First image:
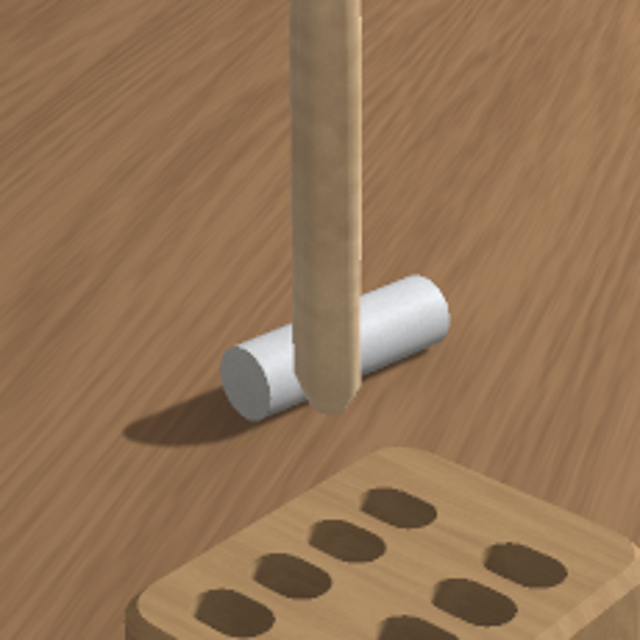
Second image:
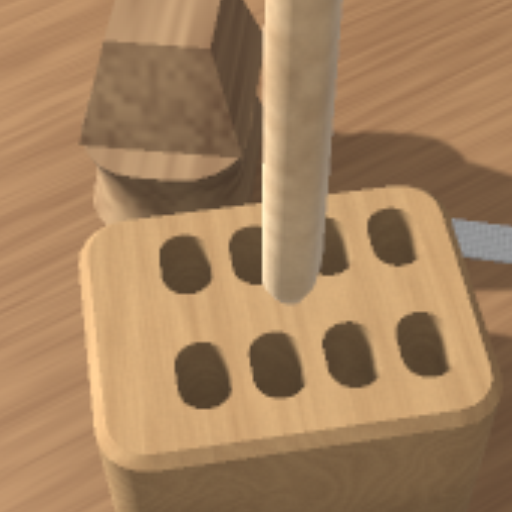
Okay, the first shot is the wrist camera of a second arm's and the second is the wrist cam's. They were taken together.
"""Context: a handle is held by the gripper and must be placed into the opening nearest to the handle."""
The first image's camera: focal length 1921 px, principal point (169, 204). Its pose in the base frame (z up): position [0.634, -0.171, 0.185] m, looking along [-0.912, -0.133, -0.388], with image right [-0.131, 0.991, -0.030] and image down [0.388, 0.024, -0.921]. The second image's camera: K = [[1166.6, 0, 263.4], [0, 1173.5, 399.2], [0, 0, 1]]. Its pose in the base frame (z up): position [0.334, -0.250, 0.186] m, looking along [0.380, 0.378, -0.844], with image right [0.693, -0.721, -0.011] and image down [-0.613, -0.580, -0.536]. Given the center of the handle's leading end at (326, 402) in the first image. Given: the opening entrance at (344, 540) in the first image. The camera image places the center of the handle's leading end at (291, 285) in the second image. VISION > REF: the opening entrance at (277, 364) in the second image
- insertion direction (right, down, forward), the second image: [0.01, 0.54, 0.84]
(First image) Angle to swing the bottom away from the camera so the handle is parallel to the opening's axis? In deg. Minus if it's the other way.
-1
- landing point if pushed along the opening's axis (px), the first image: (326, 540)
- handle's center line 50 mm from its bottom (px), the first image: (325, 49)
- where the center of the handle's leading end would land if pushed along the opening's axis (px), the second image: (290, 373)
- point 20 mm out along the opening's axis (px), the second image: (277, 282)
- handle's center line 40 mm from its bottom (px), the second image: (302, 49)
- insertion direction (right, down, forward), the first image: [0.03, 0.92, 0.39]
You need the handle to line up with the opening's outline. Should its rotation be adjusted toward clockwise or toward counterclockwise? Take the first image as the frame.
It should be adjusted toward counterclockwise.
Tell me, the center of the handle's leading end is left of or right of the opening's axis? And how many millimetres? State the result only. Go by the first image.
left, 2.5 mm
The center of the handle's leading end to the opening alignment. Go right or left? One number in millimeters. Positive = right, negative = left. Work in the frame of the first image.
2.5
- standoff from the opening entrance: 21.6 mm
